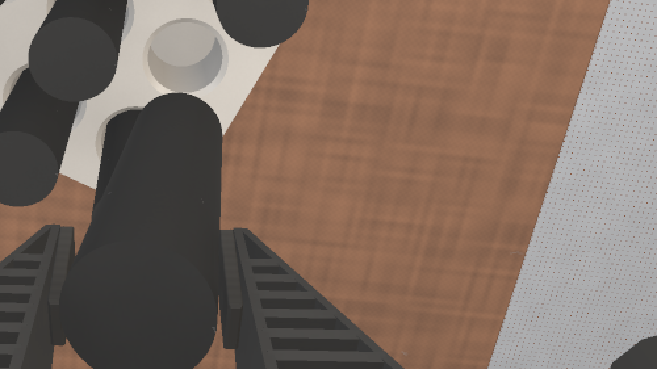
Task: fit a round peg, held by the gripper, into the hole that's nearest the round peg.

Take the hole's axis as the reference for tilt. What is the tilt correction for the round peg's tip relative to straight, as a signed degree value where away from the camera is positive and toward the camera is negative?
-7°

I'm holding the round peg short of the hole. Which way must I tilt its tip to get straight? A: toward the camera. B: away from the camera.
A

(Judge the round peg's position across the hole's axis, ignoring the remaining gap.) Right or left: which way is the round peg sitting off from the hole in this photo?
left

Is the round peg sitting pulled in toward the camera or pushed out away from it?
Pushed out away from the camera, 2.2 mm.

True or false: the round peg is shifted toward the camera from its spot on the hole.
False

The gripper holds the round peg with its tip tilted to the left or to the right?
The tip is tilted to the right.
